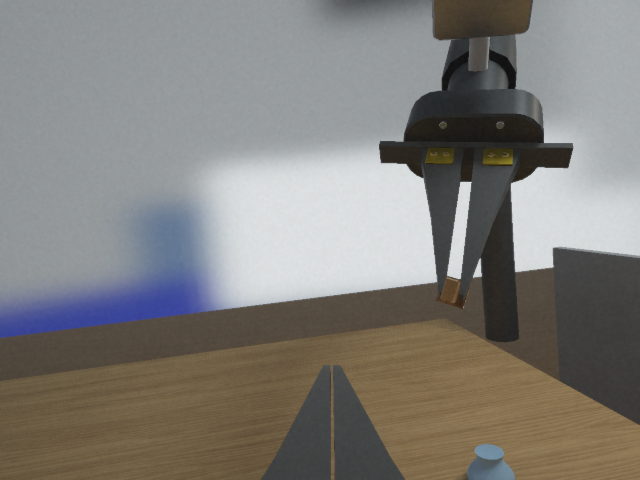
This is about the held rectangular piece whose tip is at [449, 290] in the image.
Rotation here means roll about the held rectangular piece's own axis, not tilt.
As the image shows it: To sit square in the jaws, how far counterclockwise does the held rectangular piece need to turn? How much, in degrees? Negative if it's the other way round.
11
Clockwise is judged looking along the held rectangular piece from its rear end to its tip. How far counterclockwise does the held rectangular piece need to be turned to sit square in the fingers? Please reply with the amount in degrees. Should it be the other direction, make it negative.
-11
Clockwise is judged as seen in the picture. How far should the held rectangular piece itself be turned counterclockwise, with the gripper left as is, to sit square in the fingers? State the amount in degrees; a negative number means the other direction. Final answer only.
11
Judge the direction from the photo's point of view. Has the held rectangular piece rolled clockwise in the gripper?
Yes
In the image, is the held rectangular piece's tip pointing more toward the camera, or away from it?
Toward
